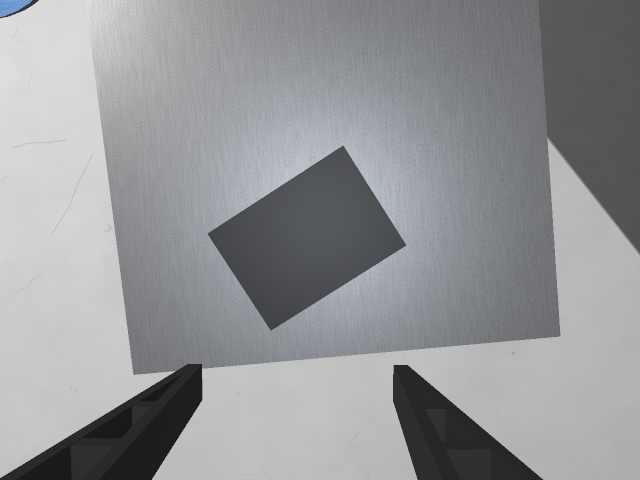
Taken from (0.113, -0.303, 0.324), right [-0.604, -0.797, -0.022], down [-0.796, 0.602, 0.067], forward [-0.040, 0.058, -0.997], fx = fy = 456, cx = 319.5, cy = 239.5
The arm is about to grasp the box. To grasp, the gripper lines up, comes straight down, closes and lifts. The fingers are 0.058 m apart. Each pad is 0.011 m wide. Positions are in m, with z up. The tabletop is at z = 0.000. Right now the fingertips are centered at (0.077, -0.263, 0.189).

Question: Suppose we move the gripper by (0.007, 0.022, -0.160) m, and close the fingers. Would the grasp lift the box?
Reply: No.

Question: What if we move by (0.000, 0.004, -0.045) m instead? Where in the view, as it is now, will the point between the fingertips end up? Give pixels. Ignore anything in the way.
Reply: (298, 345)

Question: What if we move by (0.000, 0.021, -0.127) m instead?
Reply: (283, 320)

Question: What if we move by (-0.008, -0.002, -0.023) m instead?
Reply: (320, 371)

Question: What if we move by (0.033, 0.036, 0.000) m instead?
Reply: (136, 366)

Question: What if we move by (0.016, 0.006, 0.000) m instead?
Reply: (250, 352)

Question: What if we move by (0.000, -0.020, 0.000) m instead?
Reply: (351, 342)

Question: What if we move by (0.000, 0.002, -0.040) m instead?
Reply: (301, 346)
